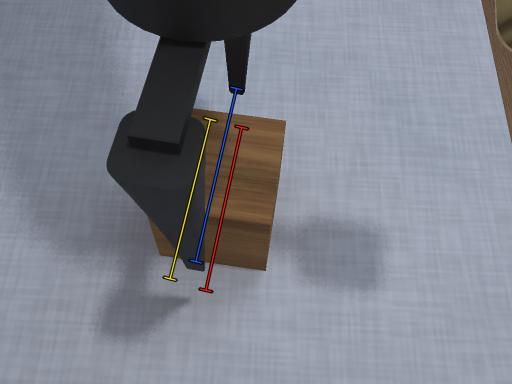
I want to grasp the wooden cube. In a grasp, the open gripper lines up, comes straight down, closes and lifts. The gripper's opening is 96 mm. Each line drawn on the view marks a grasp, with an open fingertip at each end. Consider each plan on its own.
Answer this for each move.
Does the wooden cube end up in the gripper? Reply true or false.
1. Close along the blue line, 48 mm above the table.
true
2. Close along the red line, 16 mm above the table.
true
